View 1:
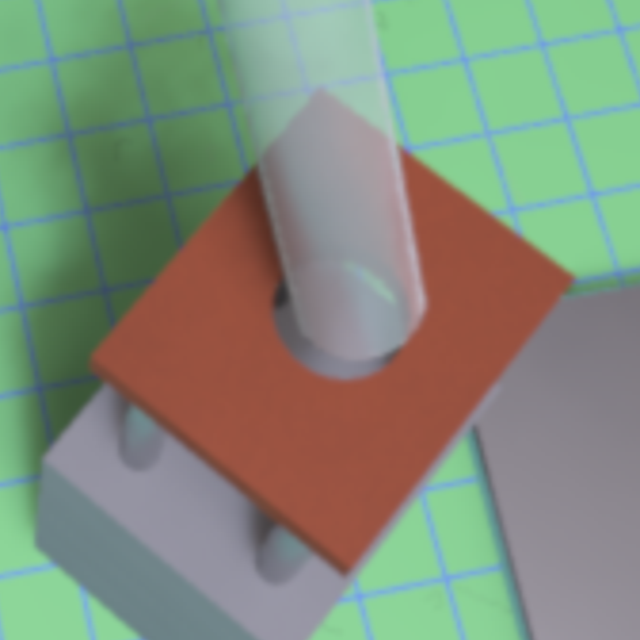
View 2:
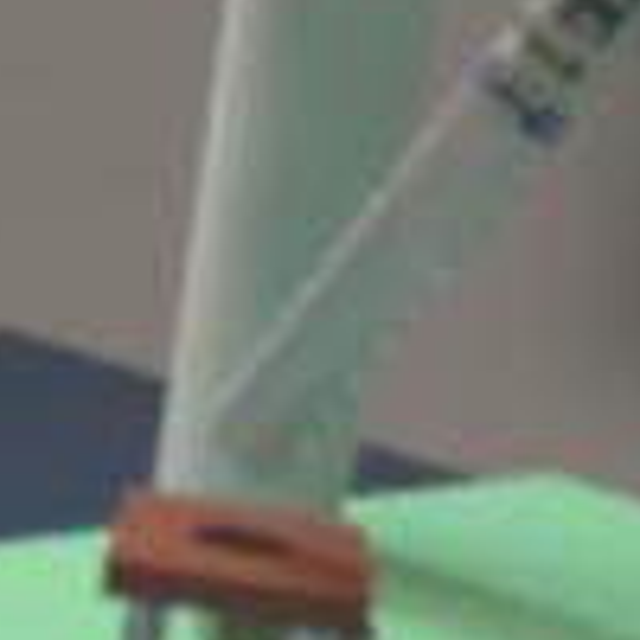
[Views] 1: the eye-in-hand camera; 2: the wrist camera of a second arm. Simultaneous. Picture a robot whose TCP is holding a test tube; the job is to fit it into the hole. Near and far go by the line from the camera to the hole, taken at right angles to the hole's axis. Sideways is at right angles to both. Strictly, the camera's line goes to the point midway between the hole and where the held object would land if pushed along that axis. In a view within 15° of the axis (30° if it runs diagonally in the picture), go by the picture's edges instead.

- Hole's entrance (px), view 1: (341, 310)
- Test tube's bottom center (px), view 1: (361, 313)
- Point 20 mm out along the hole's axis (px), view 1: (379, 246)
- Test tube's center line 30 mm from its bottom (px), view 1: (309, 75)
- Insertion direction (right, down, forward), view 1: [0.01, 0.37, 0.93]
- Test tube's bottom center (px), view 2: (239, 452)
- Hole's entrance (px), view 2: (242, 540)
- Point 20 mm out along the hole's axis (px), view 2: (269, 376)
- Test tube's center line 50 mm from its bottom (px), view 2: (510, 113)
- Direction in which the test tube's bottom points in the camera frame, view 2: [-0.60, 0.67, 0.44]
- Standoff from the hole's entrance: 10 mm
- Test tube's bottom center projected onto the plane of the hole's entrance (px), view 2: (226, 533)
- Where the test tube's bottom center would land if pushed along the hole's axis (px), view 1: (343, 343)

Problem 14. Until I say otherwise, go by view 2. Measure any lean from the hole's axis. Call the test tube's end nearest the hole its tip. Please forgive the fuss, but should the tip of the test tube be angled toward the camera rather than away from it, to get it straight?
Yes

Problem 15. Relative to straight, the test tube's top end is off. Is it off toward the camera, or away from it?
toward

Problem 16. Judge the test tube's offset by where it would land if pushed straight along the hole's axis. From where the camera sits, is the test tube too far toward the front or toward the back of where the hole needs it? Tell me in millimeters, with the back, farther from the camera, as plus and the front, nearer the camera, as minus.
+2 mm

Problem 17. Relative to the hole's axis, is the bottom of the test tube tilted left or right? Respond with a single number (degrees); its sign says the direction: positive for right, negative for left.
-28

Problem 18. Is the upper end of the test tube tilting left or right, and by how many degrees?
Right, 28 degrees

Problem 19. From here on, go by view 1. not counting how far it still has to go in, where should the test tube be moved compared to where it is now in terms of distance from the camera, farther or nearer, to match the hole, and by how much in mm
farther, 3 mm

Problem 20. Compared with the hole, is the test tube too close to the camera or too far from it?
Too close
